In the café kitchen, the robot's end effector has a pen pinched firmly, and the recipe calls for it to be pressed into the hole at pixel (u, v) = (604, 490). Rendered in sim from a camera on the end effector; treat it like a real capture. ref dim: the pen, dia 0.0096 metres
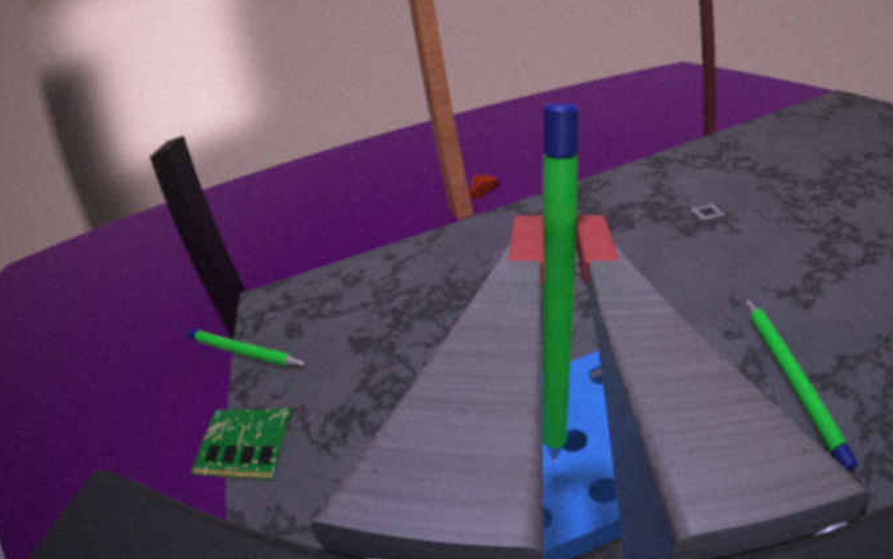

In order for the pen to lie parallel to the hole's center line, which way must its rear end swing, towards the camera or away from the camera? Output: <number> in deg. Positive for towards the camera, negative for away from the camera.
+7
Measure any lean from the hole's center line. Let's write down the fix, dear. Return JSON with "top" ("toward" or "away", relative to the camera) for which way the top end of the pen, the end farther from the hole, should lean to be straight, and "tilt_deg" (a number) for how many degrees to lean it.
{"top": "toward", "tilt_deg": 7}
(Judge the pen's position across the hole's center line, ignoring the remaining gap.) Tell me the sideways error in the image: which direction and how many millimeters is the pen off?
Left, 19.1 mm
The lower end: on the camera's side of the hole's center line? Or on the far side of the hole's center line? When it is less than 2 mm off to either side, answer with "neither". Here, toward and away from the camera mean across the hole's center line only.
far side
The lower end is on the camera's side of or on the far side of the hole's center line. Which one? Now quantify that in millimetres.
8.9 mm to the far side
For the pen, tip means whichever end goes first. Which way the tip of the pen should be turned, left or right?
It should be turned to the right.
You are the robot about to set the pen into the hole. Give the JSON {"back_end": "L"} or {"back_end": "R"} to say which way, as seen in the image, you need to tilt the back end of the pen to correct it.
{"back_end": "L"}
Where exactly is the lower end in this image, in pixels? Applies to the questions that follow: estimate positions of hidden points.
(553, 462)
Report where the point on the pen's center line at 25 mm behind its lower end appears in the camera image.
(554, 422)
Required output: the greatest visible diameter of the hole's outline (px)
32
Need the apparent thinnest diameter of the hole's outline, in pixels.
26
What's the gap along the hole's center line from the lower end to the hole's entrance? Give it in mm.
15.3 mm
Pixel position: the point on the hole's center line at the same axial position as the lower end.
(603, 473)
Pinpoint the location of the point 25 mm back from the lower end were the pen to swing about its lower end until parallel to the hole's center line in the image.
(546, 428)
